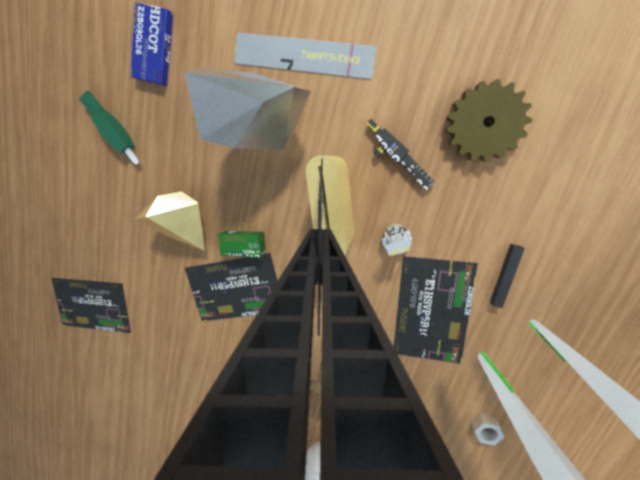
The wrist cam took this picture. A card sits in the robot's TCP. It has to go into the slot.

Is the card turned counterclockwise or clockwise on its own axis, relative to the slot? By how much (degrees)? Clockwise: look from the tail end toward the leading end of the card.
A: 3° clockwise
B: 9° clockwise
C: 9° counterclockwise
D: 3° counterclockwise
B
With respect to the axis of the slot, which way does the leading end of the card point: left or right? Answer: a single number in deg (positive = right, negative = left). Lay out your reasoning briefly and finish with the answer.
Leading end at (321, 203)
50 mm back along its center line: (320, 235)
If it were straight, that would be at (299, 218)
The difference has a component of 20.3 px right
At about 2.15 px/mm, that's 20.3 / 2.15 = 9.4 mm
Its tail end leans asin(9.4 / 50) = 11° that way, so its leading end points left
Answer: -11
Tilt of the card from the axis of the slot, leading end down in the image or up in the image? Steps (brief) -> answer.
Leading end at (321, 203)
50 mm back along its center line: (320, 235)
If it were straight, that would be at (299, 218)
The difference has a component of 17.0 px down in the image
At about 2.16 px/mm, that's 17.0 / 2.16 = 7.9 mm
Its tail end leans asin(7.9 / 50) = 9° that way, so its leading end points up in the image
Answer: up
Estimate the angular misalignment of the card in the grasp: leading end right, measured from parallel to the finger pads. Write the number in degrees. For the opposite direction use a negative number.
0
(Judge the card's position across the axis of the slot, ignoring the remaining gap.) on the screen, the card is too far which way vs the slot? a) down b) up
b
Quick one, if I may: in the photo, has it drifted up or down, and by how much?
Up, 5.4 mm
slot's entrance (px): (325, 211)
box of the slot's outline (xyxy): [317, 165, 333, 253]
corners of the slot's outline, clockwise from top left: (317, 166), (322, 165), (333, 253), (329, 253)
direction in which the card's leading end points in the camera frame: [0.02, -0.39, 0.92]
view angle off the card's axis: 17°
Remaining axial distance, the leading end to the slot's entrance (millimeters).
Unclear from nearly end-on: about 0 to 19 mm. A look from the side would settle it.
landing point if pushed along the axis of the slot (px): (324, 202)
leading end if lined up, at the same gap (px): (323, 212)
